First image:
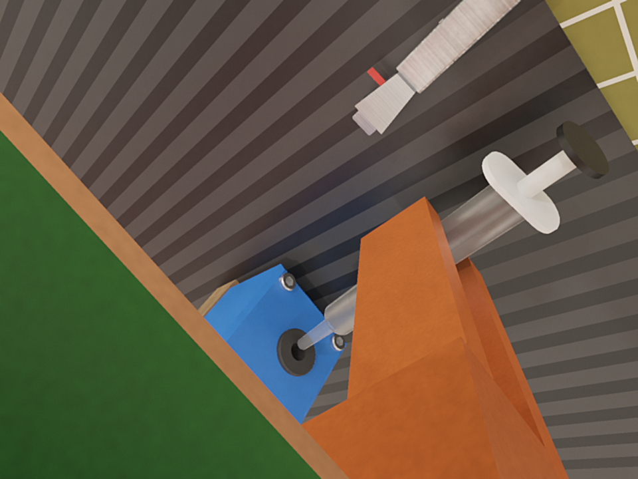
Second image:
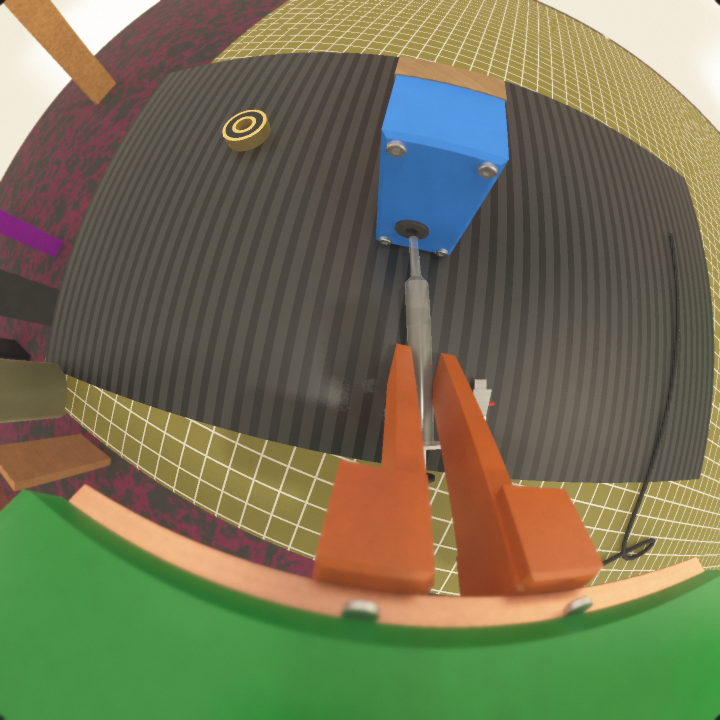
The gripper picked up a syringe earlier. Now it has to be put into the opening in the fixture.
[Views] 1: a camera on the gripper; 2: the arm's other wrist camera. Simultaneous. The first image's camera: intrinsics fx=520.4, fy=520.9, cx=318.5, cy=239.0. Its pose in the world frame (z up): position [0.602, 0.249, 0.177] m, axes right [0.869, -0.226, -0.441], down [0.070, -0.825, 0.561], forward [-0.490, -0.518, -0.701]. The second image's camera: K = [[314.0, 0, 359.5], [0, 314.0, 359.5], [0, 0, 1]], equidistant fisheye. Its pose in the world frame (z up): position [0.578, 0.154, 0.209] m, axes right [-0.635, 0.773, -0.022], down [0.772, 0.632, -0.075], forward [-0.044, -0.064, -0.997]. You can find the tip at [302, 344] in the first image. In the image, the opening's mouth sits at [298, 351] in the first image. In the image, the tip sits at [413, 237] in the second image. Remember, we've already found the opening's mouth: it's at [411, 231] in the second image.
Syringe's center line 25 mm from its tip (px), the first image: [342, 316]
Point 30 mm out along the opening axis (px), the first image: [360, 333]
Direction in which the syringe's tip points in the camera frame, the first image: [-0.52, 0.48, 0.71]
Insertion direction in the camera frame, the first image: [-0.66, 0.33, 0.68]
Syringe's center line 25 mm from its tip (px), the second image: [416, 287]
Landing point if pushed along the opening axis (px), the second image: [413, 233]
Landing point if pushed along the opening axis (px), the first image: [298, 345]
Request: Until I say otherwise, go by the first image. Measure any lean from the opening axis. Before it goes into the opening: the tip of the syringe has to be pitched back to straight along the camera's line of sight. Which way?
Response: Toward the lens
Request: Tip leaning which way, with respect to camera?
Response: Away from the camera.
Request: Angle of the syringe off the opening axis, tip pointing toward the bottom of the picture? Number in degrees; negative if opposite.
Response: 11
